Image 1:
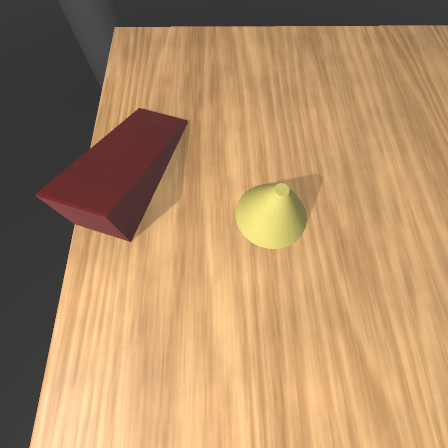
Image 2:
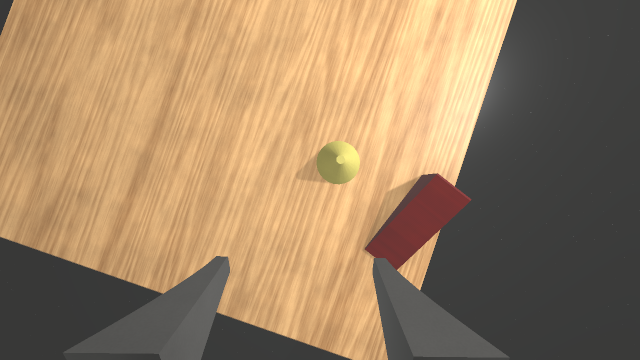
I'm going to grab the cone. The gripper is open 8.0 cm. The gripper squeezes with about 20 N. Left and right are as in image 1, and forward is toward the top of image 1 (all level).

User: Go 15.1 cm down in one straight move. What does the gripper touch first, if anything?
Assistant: Nothing
